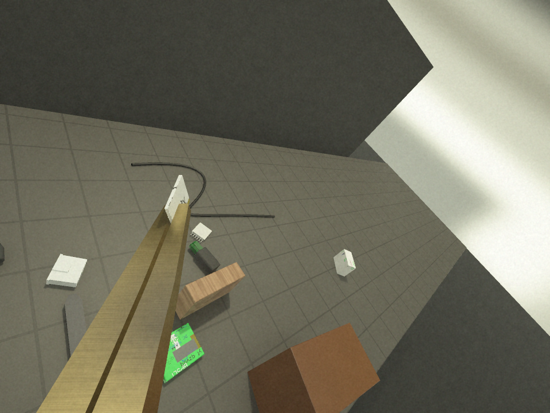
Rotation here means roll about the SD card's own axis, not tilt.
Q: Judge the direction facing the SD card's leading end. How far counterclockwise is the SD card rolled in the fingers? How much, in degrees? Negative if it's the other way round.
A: +3
